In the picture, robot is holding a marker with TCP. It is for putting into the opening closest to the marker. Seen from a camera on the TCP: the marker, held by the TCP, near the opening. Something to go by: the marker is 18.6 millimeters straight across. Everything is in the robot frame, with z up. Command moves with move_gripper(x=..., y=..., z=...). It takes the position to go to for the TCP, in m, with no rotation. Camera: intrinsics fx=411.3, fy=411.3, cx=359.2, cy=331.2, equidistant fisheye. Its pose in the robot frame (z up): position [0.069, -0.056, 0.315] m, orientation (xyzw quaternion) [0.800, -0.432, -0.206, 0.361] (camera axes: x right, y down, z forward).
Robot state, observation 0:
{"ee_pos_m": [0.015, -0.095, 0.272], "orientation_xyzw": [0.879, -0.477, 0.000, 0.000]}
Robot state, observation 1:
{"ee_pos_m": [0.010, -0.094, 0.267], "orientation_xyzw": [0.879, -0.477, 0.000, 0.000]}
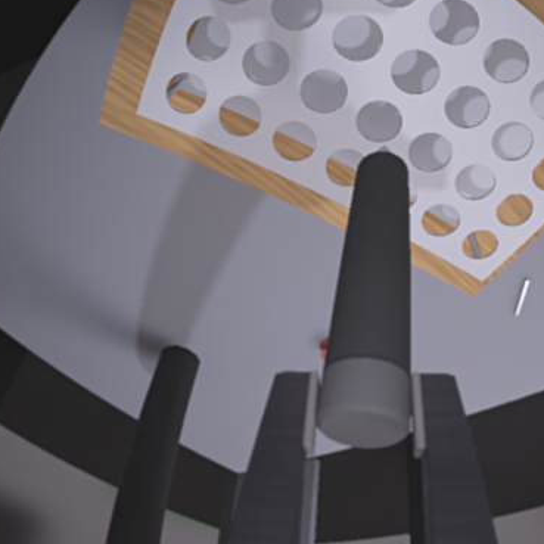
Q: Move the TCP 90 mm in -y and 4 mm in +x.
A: move_gripper(x=0.014, y=-0.184, z=0.267)
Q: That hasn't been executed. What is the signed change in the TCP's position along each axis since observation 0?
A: [-0.005, 0.001, -0.005]
